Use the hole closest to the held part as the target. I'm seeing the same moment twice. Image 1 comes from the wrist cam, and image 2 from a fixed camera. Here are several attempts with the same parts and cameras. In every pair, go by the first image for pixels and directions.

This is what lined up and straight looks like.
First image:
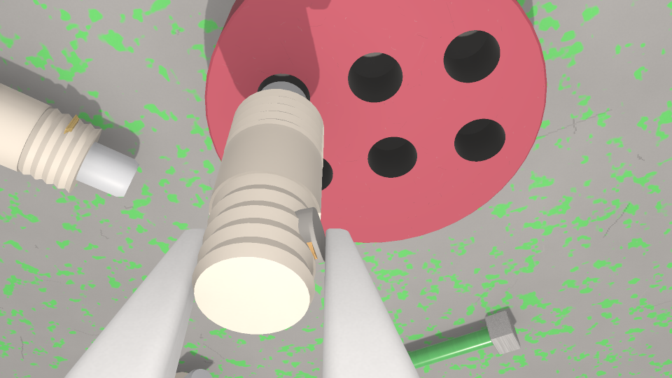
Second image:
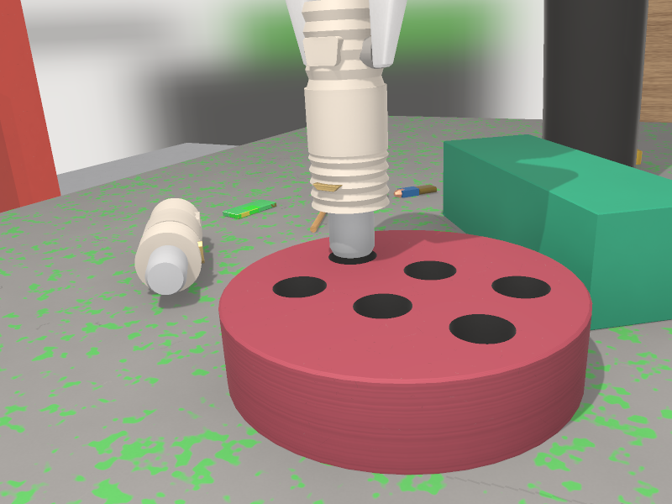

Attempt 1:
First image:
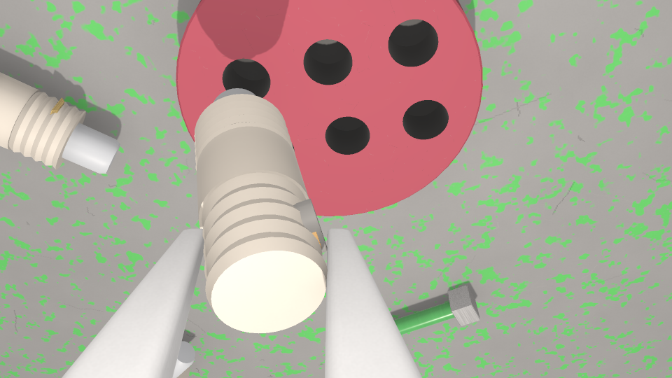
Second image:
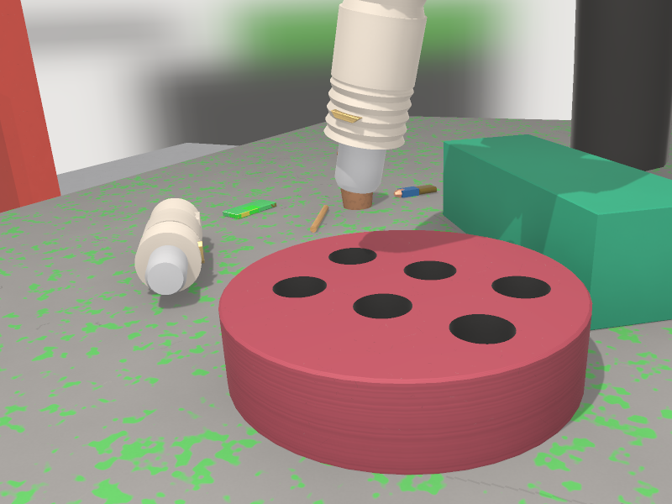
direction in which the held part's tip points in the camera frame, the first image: [-0.22, -0.57, 0.79]
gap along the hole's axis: 31.1 mm
